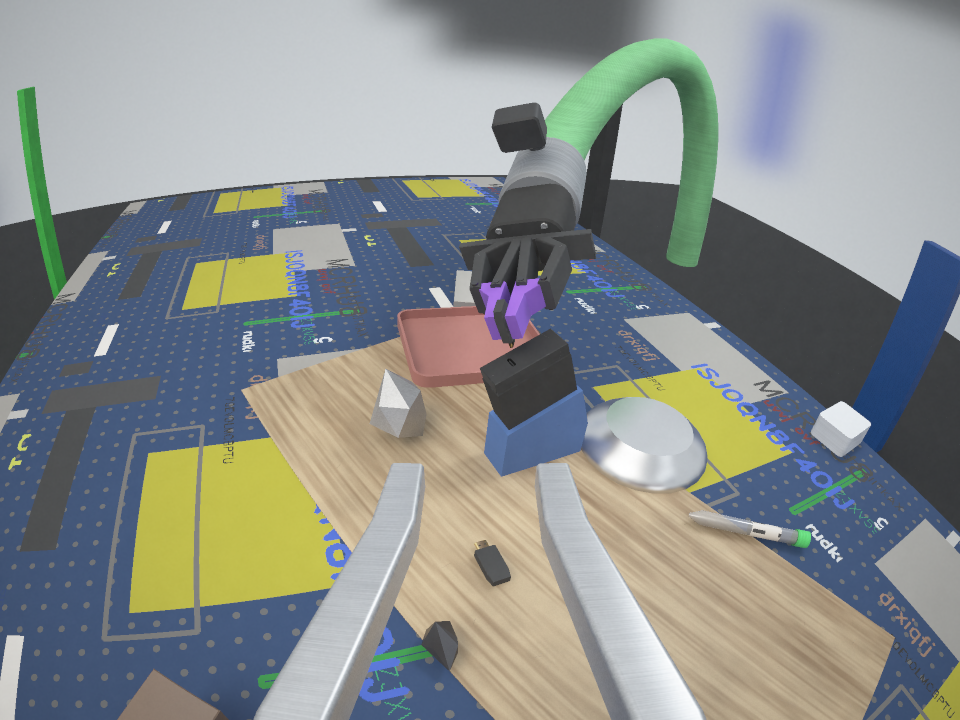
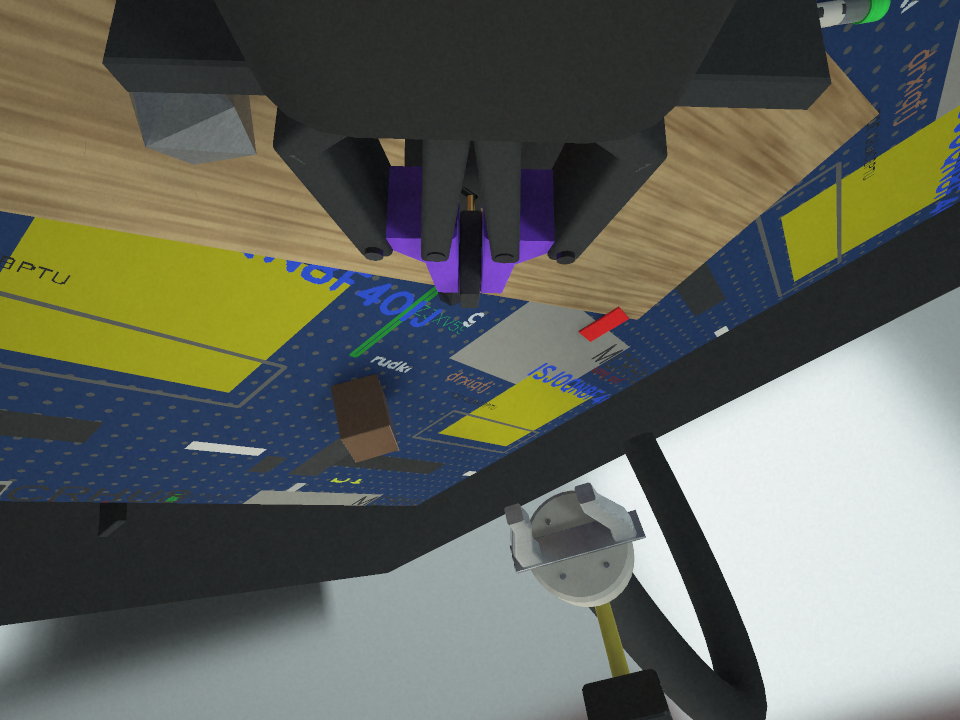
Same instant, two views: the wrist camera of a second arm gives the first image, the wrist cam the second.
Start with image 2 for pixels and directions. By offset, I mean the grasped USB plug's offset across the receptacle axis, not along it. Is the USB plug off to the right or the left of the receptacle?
It's off to the right.
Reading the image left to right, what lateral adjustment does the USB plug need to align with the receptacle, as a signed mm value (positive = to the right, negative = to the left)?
-1 mm
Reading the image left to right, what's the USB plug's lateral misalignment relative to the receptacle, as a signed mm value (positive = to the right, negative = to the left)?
+1 mm
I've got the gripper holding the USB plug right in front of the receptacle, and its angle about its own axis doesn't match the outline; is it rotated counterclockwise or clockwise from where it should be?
It's rotated 42° clockwise from where it should be.
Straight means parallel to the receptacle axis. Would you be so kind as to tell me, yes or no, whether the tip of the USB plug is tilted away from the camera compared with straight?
No
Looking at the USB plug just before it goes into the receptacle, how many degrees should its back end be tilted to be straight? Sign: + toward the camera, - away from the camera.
+2°
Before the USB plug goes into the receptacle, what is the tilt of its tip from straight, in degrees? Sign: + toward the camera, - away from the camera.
+2°
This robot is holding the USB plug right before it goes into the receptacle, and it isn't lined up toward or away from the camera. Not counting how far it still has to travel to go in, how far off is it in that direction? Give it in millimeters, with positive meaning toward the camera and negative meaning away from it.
+8 mm
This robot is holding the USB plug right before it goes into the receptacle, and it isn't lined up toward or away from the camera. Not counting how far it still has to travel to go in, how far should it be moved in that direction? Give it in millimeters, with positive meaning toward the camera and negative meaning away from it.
-8 mm
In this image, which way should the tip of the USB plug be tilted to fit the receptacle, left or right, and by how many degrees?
Left, 2 degrees
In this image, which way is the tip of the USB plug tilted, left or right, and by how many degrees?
Right, 2 degrees
